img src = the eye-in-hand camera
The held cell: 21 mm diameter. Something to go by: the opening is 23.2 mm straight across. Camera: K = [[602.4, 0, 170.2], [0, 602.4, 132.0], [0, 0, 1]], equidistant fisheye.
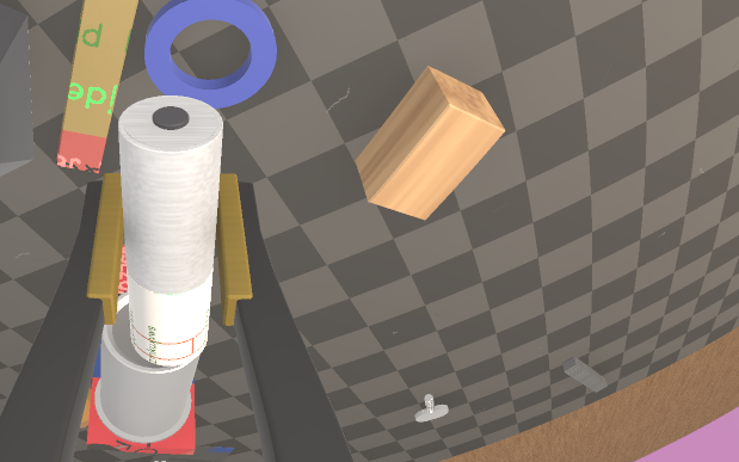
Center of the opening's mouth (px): (153, 327)
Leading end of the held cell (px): (169, 335)
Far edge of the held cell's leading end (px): (174, 307)
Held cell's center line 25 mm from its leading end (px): (169, 275)
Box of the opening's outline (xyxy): [112, 294, 194, 363]
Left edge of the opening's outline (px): (113, 320)
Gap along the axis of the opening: 1.4 mm
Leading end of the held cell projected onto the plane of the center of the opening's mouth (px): (168, 338)
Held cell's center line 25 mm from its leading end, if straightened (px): (179, 283)
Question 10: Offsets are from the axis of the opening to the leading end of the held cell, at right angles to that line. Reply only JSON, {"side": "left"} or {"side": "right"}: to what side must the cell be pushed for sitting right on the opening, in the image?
{"side": "left"}
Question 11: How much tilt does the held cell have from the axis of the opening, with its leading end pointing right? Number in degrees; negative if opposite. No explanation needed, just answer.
6
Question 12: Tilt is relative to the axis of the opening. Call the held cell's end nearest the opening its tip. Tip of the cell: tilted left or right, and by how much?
Right by 6°
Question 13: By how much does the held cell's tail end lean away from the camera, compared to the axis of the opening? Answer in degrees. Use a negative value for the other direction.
5
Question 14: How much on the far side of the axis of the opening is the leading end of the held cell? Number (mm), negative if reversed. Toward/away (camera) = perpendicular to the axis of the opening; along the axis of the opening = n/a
-2.8
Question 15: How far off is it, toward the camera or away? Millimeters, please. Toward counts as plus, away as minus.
+2.8 mm
